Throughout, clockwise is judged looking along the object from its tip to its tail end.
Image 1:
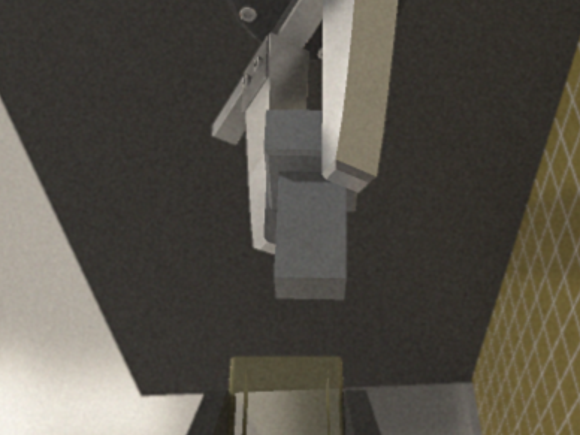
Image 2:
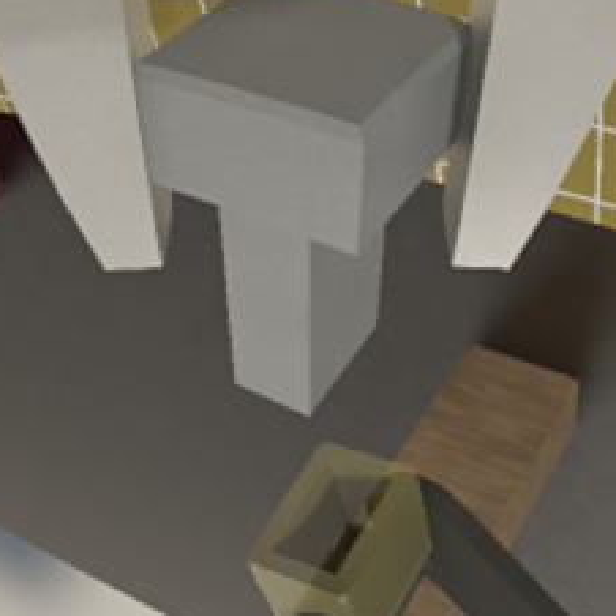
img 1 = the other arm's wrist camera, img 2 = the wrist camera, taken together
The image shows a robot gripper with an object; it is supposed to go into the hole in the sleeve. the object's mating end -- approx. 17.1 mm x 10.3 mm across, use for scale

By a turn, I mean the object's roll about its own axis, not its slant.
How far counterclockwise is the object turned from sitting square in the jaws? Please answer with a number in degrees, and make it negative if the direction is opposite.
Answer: 30
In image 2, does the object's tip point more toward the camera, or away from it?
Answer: away
